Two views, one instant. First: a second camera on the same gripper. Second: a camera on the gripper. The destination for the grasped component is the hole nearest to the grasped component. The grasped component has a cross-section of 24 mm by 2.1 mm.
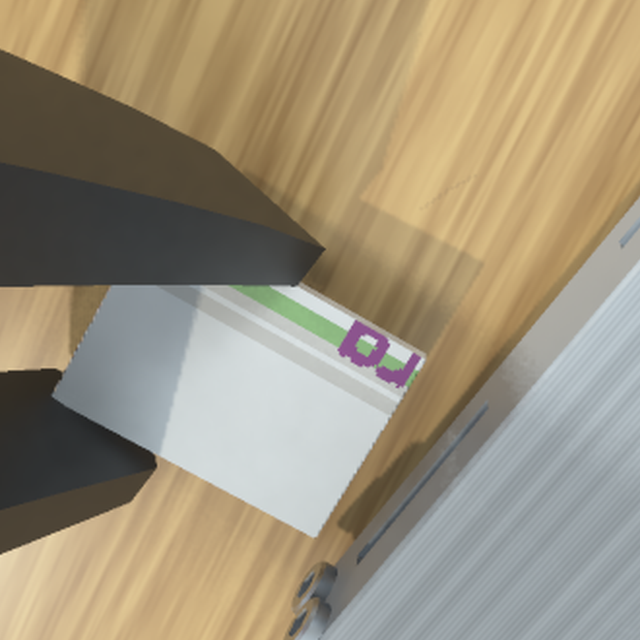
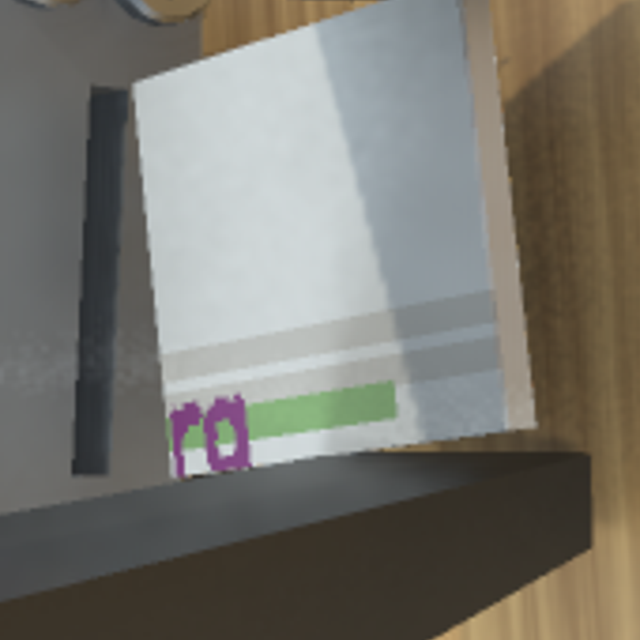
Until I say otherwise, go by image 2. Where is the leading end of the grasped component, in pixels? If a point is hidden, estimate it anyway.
(166, 279)
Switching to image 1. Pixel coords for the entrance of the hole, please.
(420, 484)
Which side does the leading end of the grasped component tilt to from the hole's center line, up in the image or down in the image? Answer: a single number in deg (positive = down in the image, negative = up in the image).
-3.9
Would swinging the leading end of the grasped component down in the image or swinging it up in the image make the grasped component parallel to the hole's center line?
down
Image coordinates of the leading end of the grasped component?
(370, 447)
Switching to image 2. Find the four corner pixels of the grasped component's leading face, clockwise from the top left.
(131, 84), (163, 85), (202, 474), (170, 477)
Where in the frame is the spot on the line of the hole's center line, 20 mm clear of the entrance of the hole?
(265, 271)
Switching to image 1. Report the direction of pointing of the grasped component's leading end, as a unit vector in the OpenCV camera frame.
[0.85, 0.49, 0.17]
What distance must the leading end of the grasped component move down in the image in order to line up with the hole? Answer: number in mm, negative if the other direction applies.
0
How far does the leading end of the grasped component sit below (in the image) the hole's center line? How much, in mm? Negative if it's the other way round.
0
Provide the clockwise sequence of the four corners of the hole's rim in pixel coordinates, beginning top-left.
(487, 398), (488, 408), (356, 567), (357, 554)
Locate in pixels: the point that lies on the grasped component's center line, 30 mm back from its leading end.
(120, 310)
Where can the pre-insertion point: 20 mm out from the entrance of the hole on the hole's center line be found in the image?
(266, 385)
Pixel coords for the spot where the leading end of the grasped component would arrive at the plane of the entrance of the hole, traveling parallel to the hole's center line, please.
(421, 480)
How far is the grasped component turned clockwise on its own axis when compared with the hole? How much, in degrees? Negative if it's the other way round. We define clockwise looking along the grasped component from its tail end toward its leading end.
-5.6
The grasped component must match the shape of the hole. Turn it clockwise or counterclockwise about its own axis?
clockwise
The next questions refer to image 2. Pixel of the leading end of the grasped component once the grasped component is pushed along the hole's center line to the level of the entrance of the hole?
(114, 282)
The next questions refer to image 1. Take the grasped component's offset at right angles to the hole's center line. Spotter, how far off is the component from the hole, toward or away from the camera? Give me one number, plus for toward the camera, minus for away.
-1 mm
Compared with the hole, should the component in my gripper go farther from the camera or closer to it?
It should go closer to the camera.
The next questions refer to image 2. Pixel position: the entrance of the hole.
(100, 281)
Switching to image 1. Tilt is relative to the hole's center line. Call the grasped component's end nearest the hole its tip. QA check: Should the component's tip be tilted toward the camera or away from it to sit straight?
The tip should be tilted 5.5° away from the camera.
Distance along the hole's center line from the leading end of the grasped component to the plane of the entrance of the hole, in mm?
7 mm
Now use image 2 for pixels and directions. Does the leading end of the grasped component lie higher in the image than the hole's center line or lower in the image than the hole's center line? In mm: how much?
0 mm
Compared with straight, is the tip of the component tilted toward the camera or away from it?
The tip is tilted 3.9° toward the camera.
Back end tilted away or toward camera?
away
